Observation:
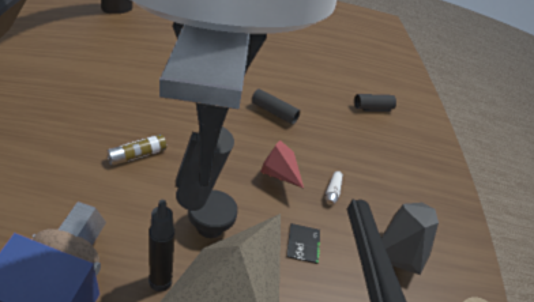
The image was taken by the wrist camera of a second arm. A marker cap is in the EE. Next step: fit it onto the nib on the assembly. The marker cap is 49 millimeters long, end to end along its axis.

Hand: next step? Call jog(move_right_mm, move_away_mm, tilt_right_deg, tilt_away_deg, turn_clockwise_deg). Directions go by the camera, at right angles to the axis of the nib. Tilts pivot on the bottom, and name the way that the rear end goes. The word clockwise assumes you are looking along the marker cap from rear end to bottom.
jog(-14.7, -2.6, -10, 9, 0)
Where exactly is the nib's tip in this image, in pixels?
[162, 202]
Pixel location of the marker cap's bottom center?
[190, 197]
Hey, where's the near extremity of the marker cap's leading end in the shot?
[189, 210]
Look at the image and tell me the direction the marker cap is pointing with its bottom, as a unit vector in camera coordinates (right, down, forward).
[-0.18, 0.54, 0.82]
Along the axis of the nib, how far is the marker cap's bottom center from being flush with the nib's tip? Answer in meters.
0.0020 m
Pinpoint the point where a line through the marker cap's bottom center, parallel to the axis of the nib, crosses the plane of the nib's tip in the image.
[190, 200]
